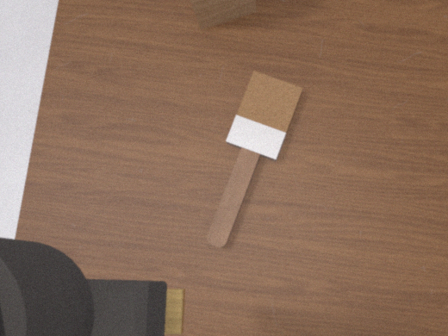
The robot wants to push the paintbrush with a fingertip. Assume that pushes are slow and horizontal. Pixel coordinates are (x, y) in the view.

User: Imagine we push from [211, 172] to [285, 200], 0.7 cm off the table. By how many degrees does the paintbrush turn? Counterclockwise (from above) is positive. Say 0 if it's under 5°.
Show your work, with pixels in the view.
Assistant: In the view, it goes mostly right.
The center of mass is at [253, 146].
The push's line passes below the center of mass.
Pushing right, below the center of mass, turns it counterclockwise.
Answer: 42
